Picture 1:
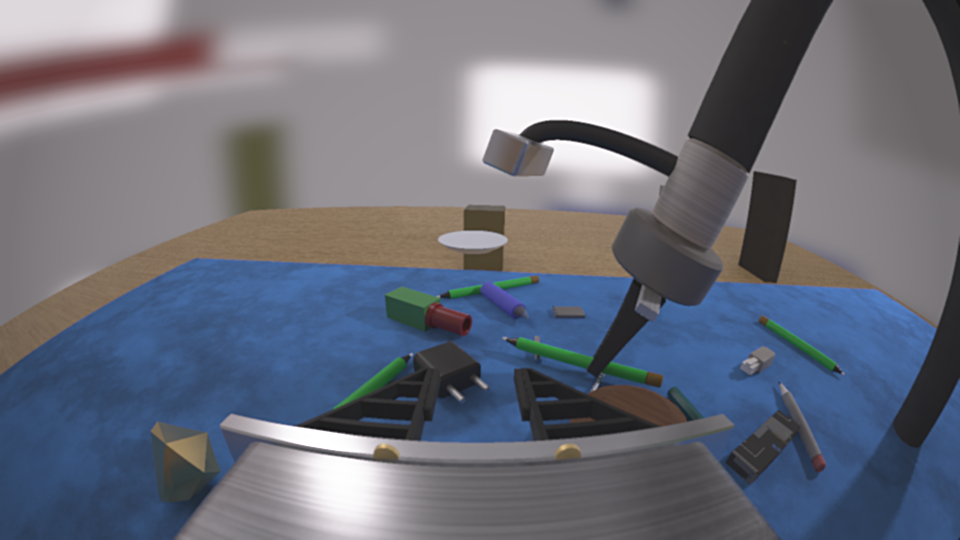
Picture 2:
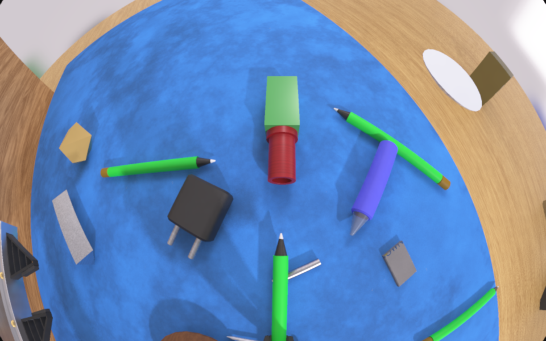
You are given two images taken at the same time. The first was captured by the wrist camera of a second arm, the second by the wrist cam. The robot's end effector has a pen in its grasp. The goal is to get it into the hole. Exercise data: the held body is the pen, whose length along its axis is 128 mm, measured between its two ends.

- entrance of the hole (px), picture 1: x=466, y=325
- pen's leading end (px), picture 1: x=502, y=338
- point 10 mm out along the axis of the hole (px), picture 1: x=476, y=328
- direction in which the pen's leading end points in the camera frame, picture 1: [-0.86, -0.19, 0.48]
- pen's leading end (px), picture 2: x=281, y=233
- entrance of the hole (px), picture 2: x=281, y=180
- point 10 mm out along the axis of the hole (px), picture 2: x=281, y=195
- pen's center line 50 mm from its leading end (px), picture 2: x=279, y=308
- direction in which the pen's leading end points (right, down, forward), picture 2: [0.02, -0.94, 0.33]
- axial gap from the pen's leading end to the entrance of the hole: 34.1 mm
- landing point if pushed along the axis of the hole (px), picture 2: x=281, y=181
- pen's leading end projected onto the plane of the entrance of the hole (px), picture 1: x=466, y=326
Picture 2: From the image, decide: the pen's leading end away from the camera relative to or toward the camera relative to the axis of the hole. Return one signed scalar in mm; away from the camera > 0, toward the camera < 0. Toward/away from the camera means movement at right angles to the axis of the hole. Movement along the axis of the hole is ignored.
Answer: 1.4
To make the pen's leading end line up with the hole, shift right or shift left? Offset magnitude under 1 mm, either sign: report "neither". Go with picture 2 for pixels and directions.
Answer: neither
